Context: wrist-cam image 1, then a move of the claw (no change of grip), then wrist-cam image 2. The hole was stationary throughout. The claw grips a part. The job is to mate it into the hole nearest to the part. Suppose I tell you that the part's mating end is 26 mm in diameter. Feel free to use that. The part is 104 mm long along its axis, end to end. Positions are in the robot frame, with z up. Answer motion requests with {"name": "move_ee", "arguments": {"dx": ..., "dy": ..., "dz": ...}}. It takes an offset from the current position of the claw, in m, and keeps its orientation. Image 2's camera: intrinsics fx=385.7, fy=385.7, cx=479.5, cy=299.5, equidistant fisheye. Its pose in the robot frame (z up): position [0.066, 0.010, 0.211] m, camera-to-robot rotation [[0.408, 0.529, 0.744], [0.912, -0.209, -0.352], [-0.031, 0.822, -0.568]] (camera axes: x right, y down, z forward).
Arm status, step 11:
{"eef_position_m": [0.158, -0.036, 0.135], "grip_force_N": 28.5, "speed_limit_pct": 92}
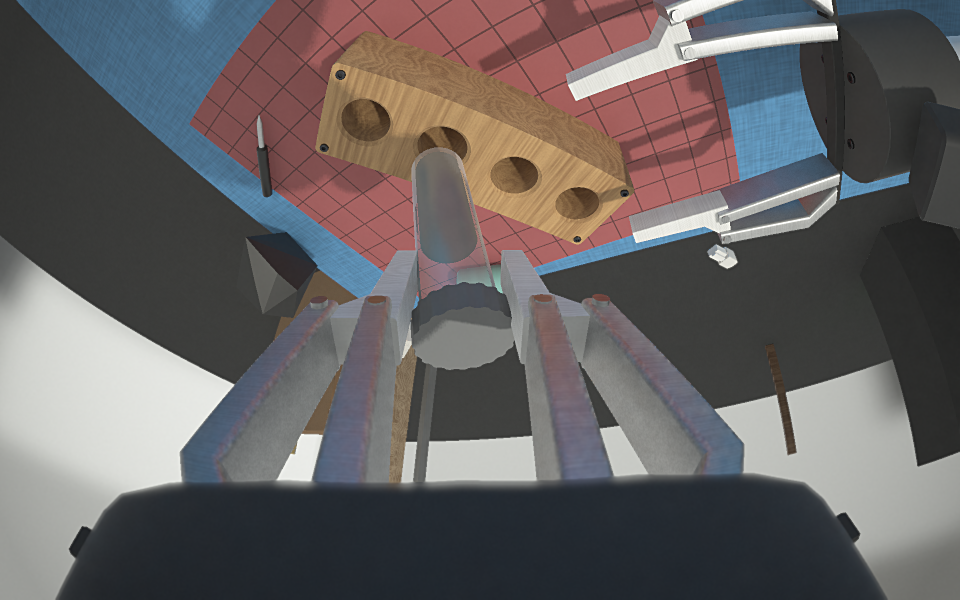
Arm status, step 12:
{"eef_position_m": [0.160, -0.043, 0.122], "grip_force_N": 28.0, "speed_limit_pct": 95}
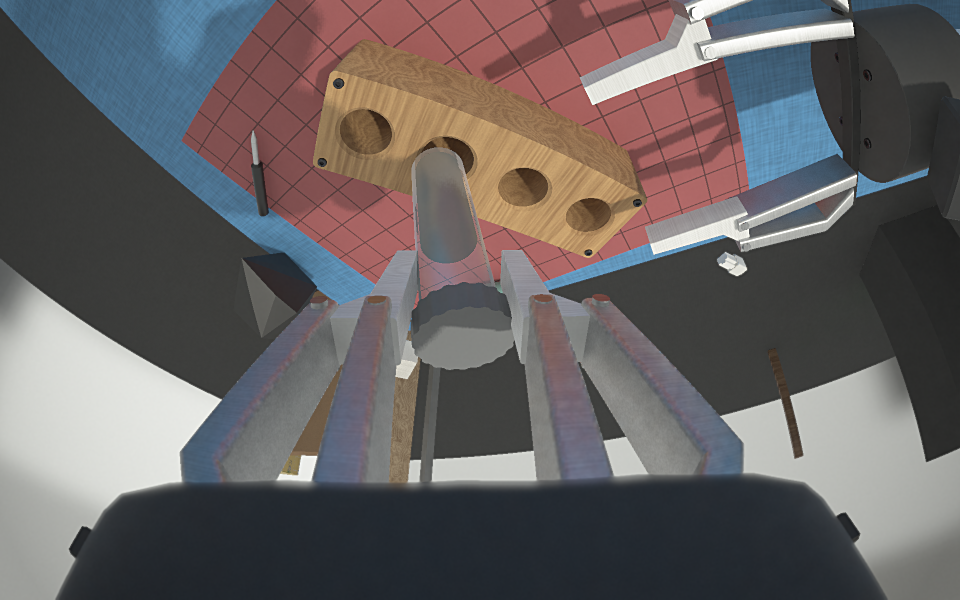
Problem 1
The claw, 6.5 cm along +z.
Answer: {"name": "move_ee", "arguments": {"dx": 0.000, "dy": 0.000, "dz": 0.065}}

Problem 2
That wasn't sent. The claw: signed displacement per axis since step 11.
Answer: [0.002, -0.007, -0.013]

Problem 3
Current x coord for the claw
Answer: 0.160
